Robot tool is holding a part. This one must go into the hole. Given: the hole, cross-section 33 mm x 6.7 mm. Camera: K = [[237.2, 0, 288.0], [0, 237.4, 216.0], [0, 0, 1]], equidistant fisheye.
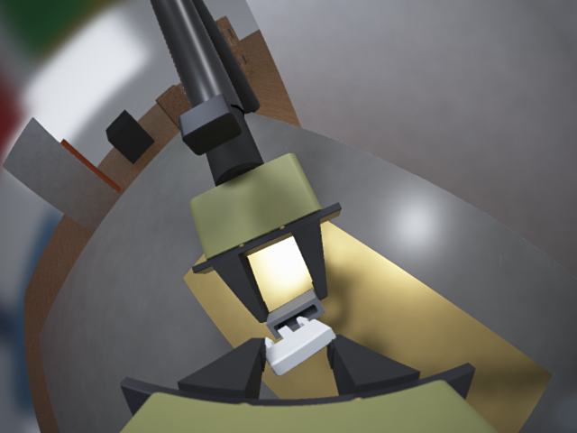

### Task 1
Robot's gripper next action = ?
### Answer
Swing the part's back end 14.8 degrees left and 9.5 degrees farther from the camera, pivoting on its leading end. Shift the part 8.0 mm right and 4.6 mm closer to the camera. Then guide it straight in.
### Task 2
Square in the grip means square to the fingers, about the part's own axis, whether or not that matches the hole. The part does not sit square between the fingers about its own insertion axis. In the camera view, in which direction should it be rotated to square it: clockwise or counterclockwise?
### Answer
Clockwise
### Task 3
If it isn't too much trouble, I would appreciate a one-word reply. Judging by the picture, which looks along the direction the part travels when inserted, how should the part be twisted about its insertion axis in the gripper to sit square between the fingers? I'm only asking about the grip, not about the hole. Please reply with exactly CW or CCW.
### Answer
CW
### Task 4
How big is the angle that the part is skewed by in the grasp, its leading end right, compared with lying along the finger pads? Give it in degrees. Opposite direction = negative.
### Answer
-15.0
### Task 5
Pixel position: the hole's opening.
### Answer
x=295, y=319
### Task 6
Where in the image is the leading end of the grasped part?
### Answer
x=284, y=331
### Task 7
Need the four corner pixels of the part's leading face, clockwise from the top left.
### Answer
x=262, y=339, x=300, y=316, x=304, y=323, x=267, y=346
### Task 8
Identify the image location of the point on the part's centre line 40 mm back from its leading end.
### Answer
x=302, y=351
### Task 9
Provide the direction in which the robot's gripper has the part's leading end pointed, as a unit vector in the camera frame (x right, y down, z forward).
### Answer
[-0.25, 0.20, 0.95]
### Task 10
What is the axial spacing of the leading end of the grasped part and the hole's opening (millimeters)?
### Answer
10.0 mm
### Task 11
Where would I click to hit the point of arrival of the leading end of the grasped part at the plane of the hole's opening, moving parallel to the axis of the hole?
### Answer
x=284, y=325
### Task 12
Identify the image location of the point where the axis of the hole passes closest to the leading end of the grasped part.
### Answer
x=296, y=325
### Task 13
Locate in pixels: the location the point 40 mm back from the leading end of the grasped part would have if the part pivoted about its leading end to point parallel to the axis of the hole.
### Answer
x=282, y=363
